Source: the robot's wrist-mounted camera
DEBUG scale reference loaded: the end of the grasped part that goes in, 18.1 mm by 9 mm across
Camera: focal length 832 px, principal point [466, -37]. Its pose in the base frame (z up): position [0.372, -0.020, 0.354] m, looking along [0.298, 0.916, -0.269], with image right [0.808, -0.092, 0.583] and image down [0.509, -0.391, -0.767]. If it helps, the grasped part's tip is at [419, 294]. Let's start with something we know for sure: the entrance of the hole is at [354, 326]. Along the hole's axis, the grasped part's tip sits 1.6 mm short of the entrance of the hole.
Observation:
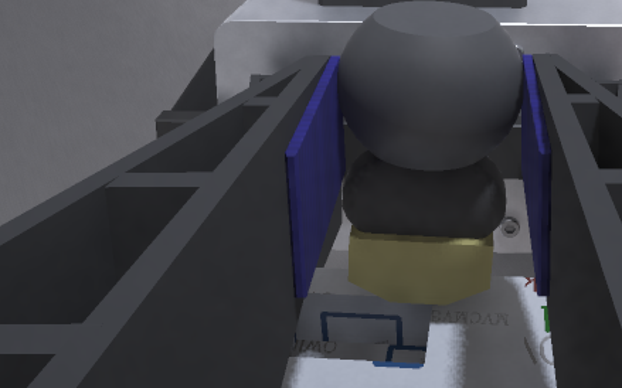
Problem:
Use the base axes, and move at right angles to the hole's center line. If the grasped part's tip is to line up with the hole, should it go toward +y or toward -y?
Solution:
-y
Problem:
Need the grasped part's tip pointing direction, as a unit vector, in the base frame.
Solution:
[0.53, -0.06, -0.85]
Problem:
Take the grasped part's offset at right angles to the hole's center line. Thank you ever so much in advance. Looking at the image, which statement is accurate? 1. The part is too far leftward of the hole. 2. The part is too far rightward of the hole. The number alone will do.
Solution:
2
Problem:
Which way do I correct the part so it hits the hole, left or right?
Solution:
left
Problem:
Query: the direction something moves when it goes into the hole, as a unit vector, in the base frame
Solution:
[0.59, 0.00, -0.81]
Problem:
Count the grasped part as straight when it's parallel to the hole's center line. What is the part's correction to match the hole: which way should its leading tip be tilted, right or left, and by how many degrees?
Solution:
Right, 4 degrees
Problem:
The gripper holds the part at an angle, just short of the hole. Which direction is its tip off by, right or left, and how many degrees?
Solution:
Left, 4 degrees
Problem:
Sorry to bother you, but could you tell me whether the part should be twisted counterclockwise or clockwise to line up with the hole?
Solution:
Clockwise
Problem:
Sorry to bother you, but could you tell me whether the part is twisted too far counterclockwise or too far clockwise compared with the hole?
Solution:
Counterclockwise
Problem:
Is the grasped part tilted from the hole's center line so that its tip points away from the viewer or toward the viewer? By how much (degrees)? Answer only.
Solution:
3° toward
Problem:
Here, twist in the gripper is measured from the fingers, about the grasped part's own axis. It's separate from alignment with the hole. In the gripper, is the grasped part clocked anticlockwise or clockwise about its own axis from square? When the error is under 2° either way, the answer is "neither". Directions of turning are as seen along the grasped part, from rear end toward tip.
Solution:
neither
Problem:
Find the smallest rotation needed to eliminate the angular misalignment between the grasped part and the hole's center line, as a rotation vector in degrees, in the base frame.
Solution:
[3, -4, 2]
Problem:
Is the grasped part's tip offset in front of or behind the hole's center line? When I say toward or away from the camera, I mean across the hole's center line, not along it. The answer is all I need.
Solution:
Behind
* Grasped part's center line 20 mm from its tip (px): [426, 165]
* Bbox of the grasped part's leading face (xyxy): [390, 283, 446, 305]
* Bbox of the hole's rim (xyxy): [269, 292, 433, 363]
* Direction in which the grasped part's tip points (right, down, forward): [-0.06, 0.94, 0.33]
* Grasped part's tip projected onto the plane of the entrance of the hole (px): [419, 302]
